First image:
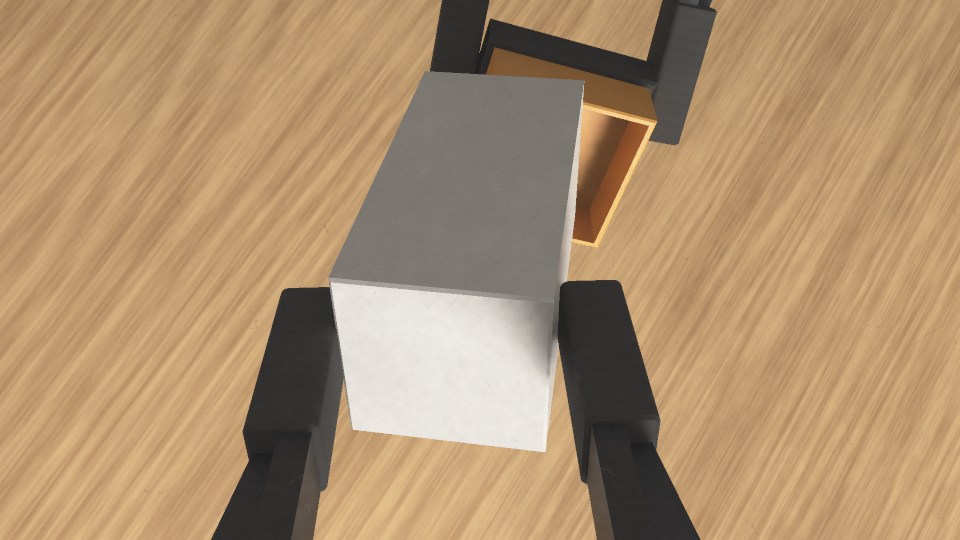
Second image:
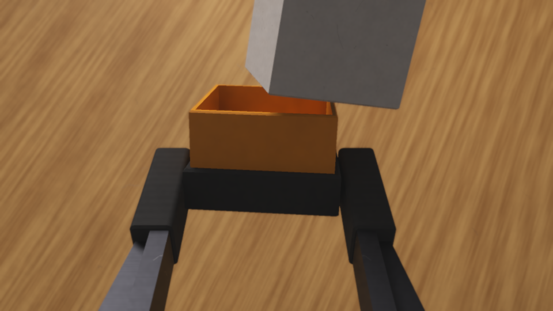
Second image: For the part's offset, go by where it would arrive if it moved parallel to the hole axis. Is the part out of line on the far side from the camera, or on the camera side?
On the camera side, 6.1 mm.

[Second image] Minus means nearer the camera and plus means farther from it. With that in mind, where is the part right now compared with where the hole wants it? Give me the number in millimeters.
-6.1 mm

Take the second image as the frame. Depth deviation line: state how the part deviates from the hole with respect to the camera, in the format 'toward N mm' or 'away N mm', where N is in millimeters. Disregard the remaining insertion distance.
toward 6.1 mm

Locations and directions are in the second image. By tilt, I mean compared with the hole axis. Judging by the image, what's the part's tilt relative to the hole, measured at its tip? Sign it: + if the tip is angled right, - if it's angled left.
-8°

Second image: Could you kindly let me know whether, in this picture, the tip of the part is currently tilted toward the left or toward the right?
The tip is tilted toward the left.

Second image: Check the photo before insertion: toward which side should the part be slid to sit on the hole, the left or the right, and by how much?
The left, 11.5 mm

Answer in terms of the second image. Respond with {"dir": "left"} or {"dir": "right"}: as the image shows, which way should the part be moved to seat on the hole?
{"dir": "left"}
